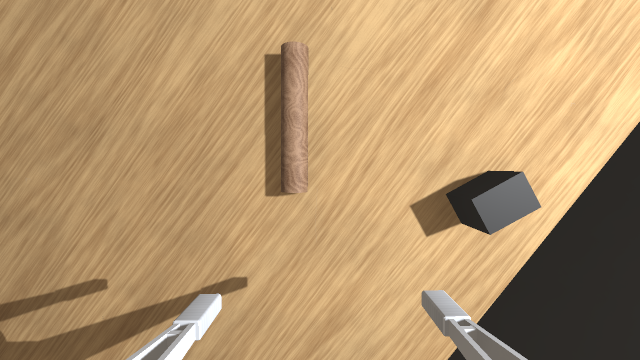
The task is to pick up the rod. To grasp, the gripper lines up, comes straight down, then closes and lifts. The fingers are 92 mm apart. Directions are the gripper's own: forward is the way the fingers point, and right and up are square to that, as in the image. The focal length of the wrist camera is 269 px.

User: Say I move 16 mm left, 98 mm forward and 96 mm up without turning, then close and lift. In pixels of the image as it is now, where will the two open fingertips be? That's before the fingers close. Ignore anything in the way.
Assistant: (242, 125) and (355, 124)

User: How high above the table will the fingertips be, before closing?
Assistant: 22 mm

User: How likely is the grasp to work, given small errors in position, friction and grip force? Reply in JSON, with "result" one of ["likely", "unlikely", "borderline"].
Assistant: {"result": "unlikely"}

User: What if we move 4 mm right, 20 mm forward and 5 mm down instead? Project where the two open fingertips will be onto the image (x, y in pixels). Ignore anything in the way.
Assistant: (243, 292) and (414, 290)
